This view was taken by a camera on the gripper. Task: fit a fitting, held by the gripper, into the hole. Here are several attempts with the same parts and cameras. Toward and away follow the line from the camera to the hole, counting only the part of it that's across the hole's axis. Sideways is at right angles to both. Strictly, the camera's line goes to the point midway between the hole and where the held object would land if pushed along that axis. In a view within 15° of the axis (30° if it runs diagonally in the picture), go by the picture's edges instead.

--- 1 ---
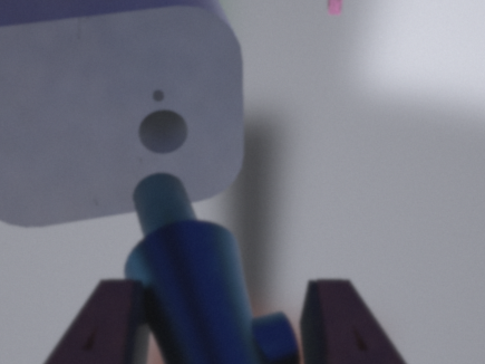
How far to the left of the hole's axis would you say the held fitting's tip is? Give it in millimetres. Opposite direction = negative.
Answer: 3.0

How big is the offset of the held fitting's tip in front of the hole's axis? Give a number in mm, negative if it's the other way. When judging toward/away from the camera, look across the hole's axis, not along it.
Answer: 0.0

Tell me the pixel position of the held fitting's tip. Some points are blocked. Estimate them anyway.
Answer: (158, 193)

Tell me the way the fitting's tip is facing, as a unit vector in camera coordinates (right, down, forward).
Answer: [-0.29, -0.74, 0.61]

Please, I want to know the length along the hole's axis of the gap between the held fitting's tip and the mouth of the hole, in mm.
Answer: 17.2 mm

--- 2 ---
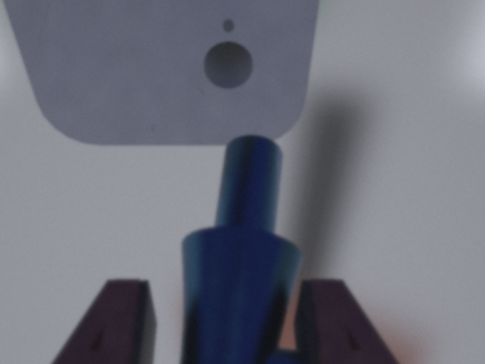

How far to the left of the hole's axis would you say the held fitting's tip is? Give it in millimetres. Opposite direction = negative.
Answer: -3.9

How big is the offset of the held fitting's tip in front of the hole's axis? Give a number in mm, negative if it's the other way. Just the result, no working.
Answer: 1.7

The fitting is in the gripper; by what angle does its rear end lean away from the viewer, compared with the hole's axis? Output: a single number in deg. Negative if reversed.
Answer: 17

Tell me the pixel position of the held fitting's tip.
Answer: (254, 152)

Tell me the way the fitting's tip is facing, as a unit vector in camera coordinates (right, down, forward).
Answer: [0.12, -0.94, 0.32]

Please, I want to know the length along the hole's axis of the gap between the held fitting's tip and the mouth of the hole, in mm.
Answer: 27.3 mm

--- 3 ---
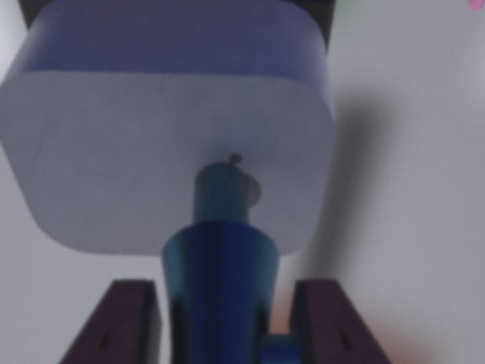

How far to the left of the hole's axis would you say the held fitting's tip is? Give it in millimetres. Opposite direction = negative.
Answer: 2.4

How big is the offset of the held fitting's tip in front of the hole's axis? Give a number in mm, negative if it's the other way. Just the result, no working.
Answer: 4.0

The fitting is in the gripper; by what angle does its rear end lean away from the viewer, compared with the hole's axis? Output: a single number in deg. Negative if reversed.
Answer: 0

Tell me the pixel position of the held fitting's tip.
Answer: (221, 182)

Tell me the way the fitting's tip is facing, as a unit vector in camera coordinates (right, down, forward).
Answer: [0.00, -0.81, 0.59]

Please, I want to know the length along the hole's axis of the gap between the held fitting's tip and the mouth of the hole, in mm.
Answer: 2.2 mm

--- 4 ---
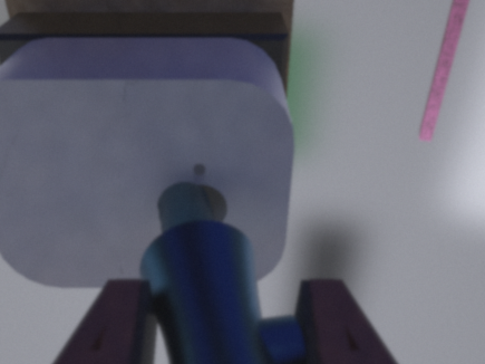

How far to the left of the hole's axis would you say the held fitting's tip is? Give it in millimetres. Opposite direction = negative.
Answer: 3.1

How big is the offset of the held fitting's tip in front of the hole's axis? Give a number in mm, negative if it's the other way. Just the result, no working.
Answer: 1.3

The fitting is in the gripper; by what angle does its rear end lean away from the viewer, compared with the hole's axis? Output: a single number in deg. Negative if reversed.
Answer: 2

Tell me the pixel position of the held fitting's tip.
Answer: (183, 203)

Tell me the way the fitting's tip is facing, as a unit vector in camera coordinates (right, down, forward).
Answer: [-0.19, -0.69, 0.70]

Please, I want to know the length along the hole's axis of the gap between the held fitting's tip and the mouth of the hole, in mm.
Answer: 1.2 mm

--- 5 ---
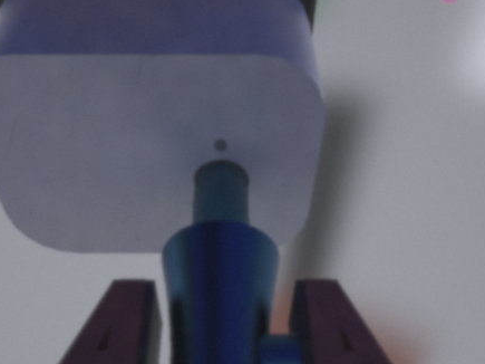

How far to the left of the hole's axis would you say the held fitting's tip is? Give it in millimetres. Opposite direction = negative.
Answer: 0.0

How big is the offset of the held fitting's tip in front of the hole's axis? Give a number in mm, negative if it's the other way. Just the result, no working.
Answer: 0.0

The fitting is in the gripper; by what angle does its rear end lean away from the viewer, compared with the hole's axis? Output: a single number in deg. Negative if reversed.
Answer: 0

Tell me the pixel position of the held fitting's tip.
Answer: (221, 182)

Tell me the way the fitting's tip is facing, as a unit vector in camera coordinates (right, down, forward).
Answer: [0.00, -0.81, 0.59]

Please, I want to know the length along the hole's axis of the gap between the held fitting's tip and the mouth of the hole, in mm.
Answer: 0.2 mm

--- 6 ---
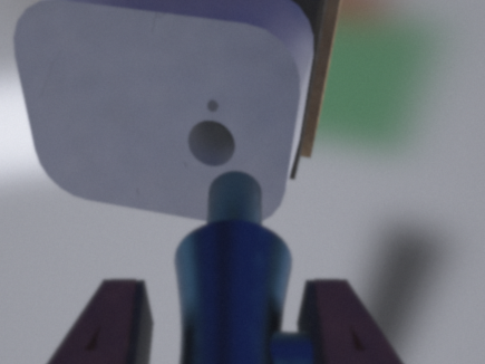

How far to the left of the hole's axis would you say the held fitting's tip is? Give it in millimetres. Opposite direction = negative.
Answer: -7.4

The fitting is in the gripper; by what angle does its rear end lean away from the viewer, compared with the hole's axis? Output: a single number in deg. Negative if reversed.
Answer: 2

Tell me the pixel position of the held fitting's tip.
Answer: (235, 191)

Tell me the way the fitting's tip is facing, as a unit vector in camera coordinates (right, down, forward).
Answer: [0.03, -0.76, 0.65]

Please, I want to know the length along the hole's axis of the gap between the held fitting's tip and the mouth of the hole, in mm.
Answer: 15.3 mm

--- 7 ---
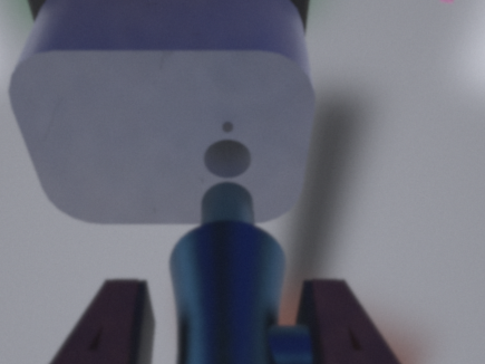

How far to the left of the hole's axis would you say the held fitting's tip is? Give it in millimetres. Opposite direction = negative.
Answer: 0.1

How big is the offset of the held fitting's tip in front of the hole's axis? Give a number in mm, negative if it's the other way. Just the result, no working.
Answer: 3.2

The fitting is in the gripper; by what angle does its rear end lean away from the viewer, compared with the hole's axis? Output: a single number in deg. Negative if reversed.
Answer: -10

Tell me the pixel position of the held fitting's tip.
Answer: (227, 203)

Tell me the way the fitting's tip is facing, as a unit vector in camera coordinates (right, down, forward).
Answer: [0.00, -0.69, 0.72]

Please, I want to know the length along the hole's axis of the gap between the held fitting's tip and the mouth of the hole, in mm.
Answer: 15.3 mm
